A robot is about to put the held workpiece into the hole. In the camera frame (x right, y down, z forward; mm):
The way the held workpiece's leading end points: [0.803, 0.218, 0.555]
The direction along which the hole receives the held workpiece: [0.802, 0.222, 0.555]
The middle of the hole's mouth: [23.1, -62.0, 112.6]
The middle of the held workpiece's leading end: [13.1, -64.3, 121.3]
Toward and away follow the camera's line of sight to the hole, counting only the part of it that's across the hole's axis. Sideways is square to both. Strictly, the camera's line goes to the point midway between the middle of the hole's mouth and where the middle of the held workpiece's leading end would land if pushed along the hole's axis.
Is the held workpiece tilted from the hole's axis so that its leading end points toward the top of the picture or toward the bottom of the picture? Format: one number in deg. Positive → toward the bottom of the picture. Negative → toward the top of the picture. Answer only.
0

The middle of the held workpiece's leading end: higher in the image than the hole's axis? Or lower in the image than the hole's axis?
Lower

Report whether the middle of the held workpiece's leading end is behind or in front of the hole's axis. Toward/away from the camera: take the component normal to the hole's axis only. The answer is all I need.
Behind
